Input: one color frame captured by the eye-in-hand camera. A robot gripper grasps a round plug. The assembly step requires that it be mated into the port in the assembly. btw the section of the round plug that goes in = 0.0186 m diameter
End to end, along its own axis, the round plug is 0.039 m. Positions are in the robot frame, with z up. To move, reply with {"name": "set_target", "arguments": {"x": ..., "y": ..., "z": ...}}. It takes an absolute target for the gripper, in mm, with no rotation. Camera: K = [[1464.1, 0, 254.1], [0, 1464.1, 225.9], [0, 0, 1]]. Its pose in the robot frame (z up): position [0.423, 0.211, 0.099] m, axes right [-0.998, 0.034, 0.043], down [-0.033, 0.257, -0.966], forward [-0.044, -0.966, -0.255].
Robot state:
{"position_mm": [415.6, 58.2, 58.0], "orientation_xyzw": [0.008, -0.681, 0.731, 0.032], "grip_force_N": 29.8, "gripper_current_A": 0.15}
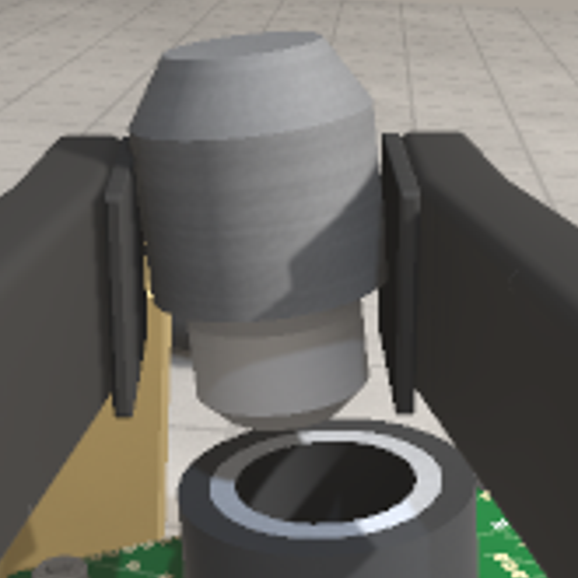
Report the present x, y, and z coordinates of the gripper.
[415.6, 58.2, 58.0]

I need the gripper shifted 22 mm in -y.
{"name": "set_target", "arguments": {"x": 415.6, "y": 36.2, "z": 58.0}}

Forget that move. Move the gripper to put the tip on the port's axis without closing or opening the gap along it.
{"name": "set_target", "arguments": {"x": 412.0, "y": 61.5, "z": 58.3}}
